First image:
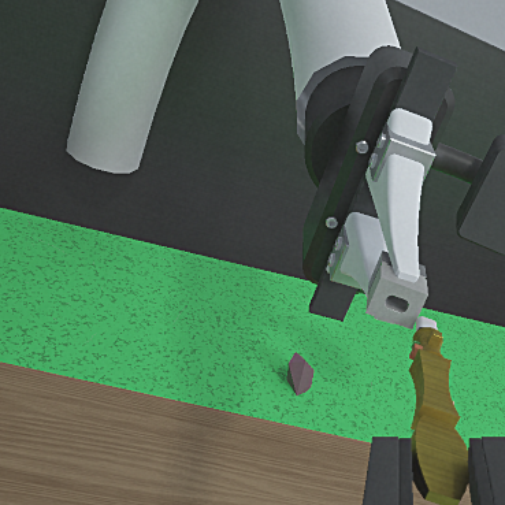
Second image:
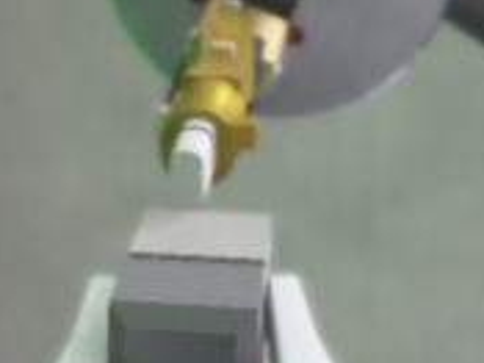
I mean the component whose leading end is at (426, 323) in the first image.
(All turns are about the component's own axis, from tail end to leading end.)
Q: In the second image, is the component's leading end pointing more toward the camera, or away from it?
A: Toward
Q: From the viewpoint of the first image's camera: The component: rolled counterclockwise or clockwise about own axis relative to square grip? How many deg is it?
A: Clockwise, 22°
